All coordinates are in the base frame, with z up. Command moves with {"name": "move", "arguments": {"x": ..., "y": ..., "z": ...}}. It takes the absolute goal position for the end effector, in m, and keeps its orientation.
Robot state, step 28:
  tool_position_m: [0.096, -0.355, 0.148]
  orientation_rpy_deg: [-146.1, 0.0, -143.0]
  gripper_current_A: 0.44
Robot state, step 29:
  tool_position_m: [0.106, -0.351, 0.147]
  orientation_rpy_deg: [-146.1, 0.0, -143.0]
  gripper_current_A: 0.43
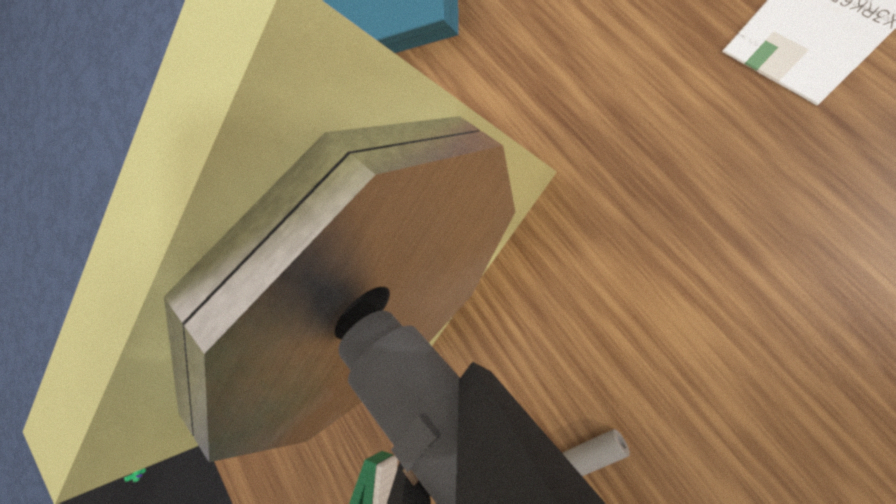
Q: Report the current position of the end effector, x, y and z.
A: [0.106, -0.351, 0.147]

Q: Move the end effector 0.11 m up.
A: {"name": "move", "arguments": {"x": 0.106, "y": -0.351, "z": 0.257}}

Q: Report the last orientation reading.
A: [-146.1, 0.0, -143.0]

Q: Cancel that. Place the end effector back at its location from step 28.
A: {"name": "move", "arguments": {"x": 0.096, "y": -0.355, "z": 0.148}}
